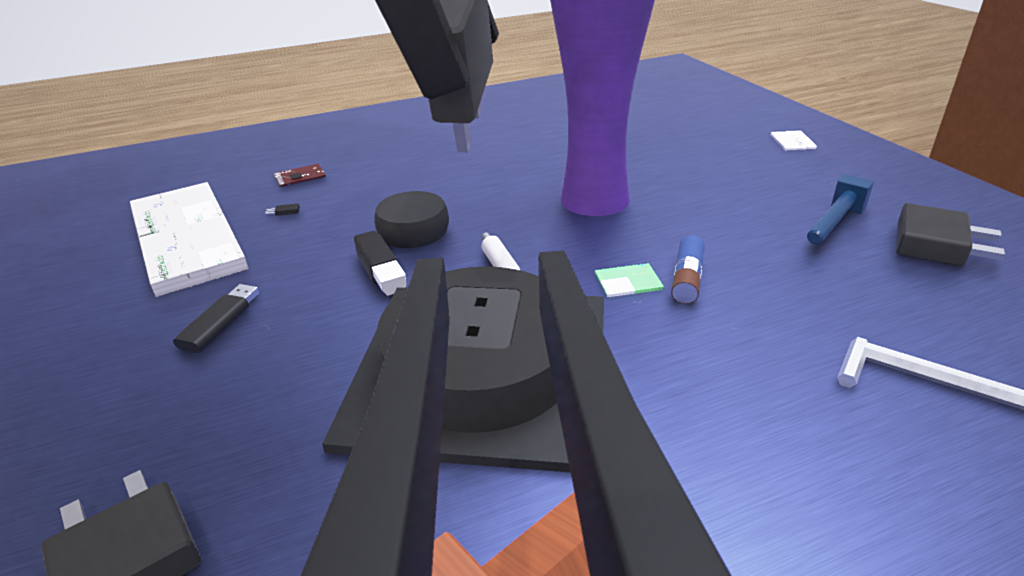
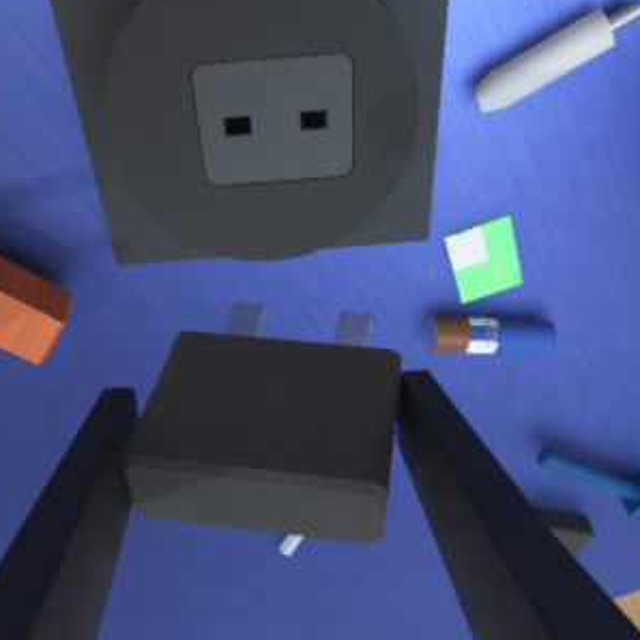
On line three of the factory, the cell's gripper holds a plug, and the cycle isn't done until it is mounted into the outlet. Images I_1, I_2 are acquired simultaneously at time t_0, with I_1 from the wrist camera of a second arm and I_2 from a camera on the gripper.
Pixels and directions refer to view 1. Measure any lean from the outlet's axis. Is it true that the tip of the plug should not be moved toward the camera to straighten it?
No
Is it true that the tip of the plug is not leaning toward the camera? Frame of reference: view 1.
Yes
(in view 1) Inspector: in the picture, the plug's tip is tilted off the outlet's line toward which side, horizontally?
Right
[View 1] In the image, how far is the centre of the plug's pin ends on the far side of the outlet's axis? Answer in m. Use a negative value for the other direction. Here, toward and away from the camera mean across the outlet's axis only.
0.0001
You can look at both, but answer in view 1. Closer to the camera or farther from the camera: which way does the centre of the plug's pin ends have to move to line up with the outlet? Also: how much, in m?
Closer, 0.0001 m
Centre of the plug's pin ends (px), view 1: [470, 130]
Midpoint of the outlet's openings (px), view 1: [477, 315]
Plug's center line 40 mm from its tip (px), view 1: [456, 31]
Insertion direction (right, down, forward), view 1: [0.04, 0.82, 0.57]
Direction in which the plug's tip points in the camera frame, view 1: [0.07, 0.66, 0.74]
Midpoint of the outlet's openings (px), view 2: [275, 123]
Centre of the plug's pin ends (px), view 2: [302, 313]
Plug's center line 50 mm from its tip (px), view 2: [252, 498]
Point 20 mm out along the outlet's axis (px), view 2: [279, 153]
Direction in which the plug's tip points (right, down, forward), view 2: [0.17, -0.69, 0.70]
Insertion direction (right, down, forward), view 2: [-0.06, -0.69, 0.72]
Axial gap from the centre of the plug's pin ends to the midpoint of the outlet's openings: 0.0883 m
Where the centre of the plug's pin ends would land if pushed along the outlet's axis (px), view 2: [279, 134]
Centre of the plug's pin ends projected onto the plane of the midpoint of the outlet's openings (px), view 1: [484, 314]
